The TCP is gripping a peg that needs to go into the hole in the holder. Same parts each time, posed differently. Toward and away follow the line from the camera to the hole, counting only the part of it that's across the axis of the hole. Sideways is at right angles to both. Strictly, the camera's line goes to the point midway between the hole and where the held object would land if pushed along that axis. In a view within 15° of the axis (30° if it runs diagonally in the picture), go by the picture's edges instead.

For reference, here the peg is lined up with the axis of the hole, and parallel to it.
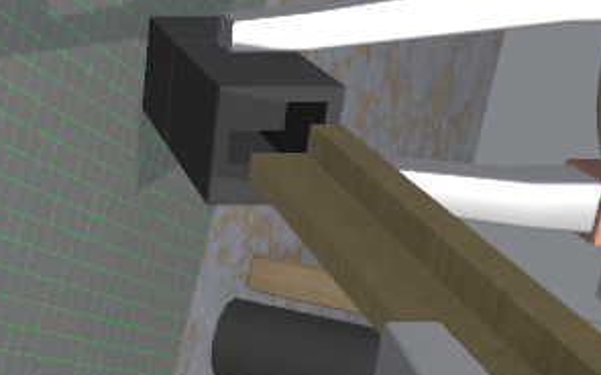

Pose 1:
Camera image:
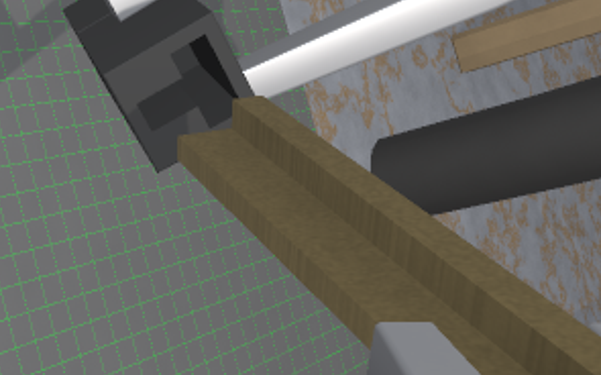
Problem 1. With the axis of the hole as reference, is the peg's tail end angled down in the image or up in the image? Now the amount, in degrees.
Down, 3°
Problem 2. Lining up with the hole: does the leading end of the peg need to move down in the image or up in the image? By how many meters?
Up, 0.0035 m
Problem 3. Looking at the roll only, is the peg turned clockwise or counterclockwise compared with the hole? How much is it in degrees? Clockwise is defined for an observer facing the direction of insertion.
Clockwise, 26°

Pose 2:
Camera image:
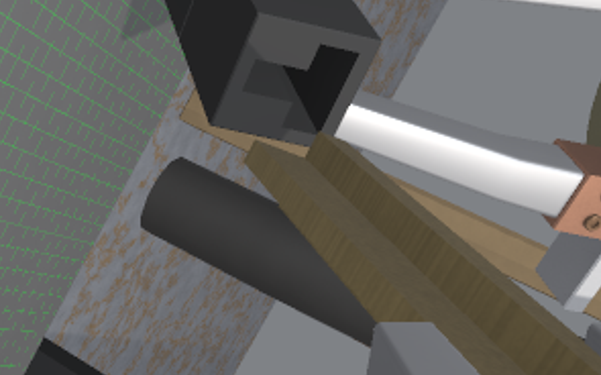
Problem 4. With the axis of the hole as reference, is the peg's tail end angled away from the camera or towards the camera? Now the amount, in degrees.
Towards, 9°
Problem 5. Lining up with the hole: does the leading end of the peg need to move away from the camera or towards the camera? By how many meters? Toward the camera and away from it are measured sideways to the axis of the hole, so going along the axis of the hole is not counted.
Towards, 0.0088 m
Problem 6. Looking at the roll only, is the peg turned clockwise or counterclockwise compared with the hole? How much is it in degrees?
Clockwise, 8°

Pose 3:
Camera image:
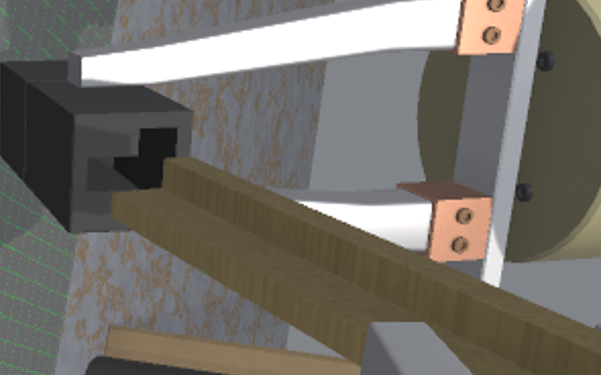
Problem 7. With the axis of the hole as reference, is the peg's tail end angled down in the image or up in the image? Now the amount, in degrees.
0°
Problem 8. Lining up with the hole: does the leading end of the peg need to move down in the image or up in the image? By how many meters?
Up, 0.0015 m
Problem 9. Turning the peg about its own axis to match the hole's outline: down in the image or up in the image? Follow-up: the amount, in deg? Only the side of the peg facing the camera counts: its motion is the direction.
0°
